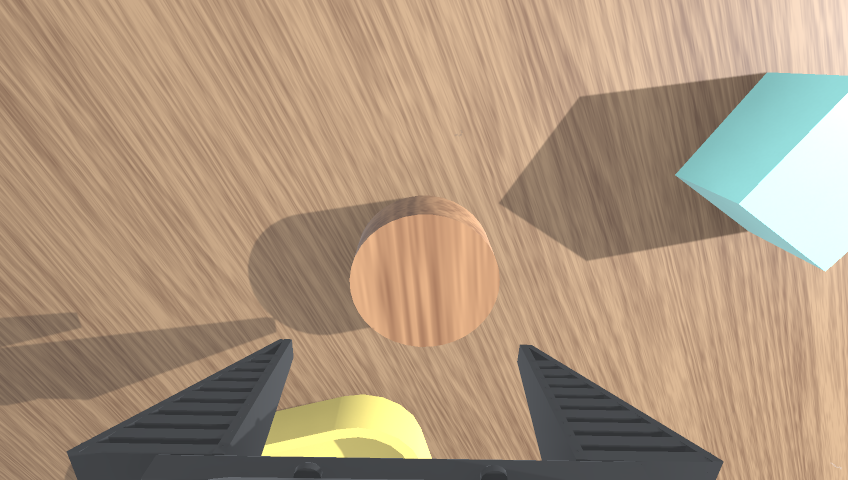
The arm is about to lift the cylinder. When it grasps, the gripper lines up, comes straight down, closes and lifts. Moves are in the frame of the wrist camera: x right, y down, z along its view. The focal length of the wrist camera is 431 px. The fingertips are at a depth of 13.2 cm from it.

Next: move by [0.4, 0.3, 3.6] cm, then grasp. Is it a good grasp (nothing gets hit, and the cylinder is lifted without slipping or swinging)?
No

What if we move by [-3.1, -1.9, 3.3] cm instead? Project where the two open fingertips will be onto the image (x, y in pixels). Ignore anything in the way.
[238, 276] and [420, 281]

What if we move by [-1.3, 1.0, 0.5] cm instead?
[255, 376] and [472, 380]

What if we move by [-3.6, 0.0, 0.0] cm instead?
[174, 348] and [401, 353]

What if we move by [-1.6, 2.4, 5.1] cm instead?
[292, 375] and [454, 378]

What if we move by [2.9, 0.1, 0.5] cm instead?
[388, 347] and [604, 352]

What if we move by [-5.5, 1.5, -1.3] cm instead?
[77, 416] and [330, 420]

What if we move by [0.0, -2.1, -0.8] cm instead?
[284, 282] and [524, 289]
